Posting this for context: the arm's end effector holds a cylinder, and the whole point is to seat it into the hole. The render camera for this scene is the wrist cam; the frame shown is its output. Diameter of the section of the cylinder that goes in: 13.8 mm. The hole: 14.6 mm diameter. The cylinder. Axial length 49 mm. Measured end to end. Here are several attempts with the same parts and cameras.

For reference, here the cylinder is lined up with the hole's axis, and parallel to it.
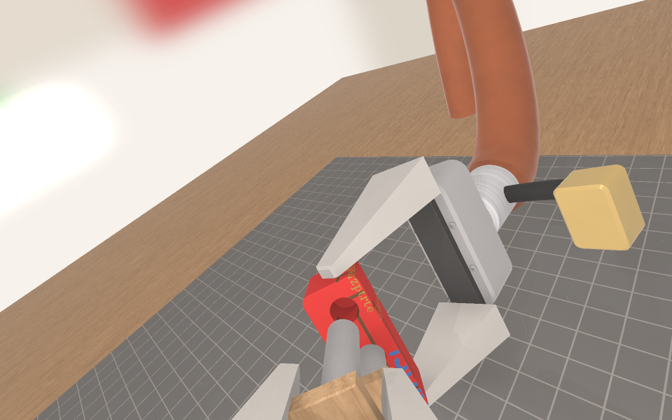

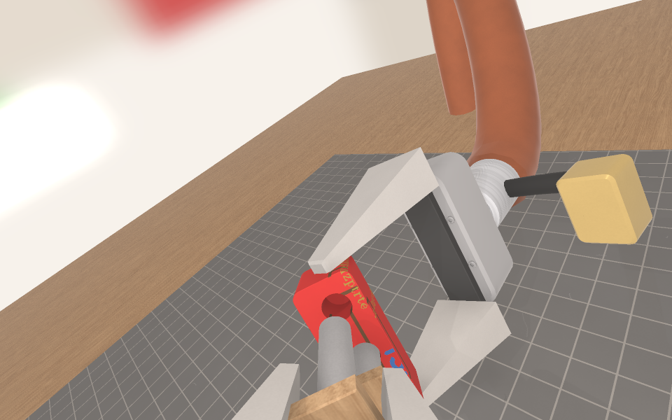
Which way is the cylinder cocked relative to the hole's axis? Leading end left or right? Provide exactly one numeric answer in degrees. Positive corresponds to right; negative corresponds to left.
-4.9

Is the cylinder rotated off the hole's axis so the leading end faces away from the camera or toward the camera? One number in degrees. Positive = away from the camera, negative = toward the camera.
-2.9

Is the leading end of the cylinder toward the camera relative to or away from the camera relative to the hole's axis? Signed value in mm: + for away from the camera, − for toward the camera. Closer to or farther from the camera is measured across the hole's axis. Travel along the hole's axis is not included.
4.0
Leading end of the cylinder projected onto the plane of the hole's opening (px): (336, 315)
